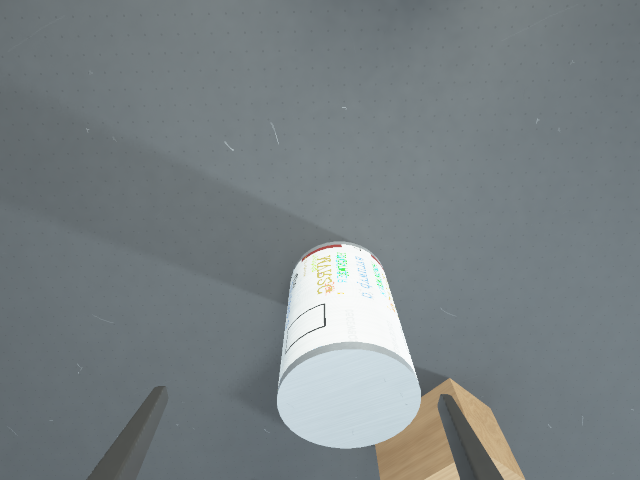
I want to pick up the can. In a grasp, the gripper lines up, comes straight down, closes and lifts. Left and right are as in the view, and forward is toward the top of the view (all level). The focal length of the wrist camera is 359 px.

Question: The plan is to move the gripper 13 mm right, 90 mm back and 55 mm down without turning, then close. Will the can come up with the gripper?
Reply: No

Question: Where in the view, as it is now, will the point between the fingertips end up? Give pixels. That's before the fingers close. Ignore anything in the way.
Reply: (330, 421)

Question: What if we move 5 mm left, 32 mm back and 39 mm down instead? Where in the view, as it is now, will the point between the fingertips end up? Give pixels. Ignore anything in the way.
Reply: (298, 375)

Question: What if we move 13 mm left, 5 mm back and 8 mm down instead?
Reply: (274, 387)
